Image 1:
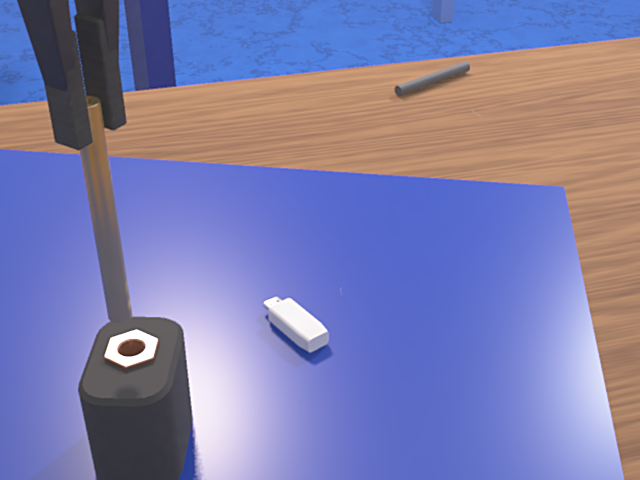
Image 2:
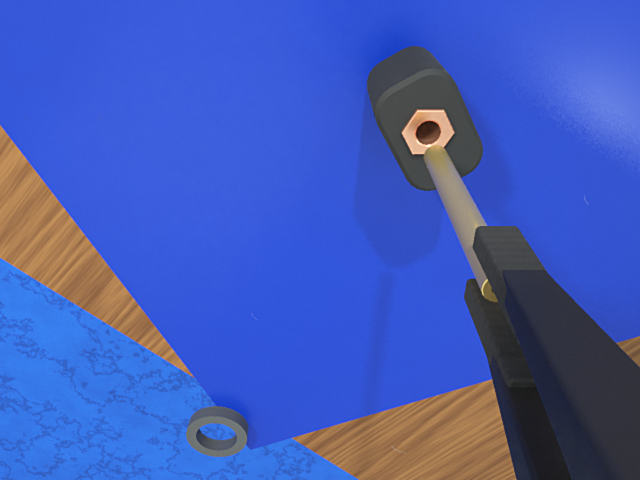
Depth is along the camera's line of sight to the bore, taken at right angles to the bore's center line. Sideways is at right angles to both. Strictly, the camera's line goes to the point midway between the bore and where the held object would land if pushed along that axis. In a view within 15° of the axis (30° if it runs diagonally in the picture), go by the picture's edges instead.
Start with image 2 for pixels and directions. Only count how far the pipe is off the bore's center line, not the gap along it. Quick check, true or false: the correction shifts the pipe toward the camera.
True

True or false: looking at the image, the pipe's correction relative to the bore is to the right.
True

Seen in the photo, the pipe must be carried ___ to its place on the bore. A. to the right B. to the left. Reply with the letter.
A
